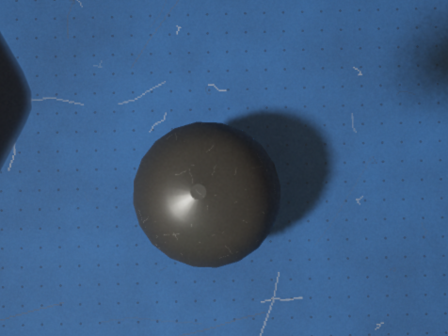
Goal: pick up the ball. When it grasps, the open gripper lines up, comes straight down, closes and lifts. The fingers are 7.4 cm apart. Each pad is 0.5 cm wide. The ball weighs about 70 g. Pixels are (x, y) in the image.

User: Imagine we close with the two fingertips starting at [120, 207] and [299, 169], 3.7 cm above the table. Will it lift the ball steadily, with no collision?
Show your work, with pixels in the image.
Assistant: Way in: clear.
The fingers overlap it by 2.4 cm from their tips.
Width at the pads: 5.8 cm
Once gripped, the pads press on it about 10° from head-on.
Weight: about 70 g
Center of mass: [208, 194], 0.2 cm horizontally from the middle of where it's gripped
The pads can hold that.
Answer: Yes.
